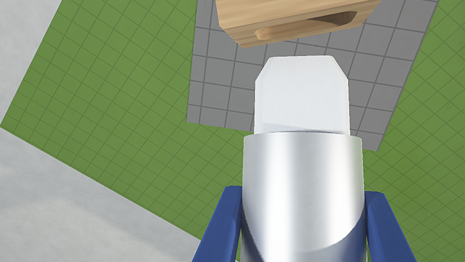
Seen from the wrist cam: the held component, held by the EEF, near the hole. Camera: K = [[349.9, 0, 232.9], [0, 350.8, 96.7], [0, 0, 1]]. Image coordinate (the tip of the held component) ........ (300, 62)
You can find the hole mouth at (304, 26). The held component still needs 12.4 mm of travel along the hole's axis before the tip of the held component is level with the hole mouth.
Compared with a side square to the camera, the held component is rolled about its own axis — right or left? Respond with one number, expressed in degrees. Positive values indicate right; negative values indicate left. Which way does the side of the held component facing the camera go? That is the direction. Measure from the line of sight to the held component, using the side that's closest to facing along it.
0
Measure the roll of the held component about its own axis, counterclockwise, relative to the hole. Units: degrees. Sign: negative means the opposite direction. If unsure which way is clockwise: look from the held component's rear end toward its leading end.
-1
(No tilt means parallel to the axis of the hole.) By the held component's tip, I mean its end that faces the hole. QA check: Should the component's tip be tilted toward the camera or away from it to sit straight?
The tip should be tilted 13° toward the camera.
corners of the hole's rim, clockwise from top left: (252, 29), (360, 8), (349, 24), (259, 41)
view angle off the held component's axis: 71°
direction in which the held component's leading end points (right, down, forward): [0.04, -0.97, 0.23]
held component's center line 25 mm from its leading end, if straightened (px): (311, 132)
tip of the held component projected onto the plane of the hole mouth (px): (294, 28)
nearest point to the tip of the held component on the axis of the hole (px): (309, 61)
